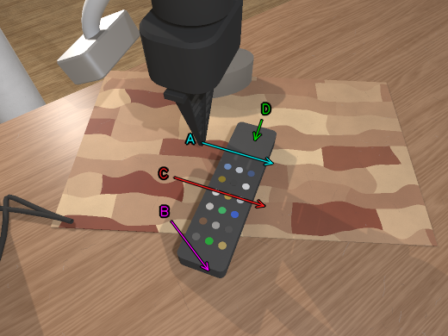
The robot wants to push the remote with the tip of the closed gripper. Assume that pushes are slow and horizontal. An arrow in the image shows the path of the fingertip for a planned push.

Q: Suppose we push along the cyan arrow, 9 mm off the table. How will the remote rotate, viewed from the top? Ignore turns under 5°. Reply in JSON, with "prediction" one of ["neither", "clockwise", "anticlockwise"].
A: {"prediction": "clockwise"}
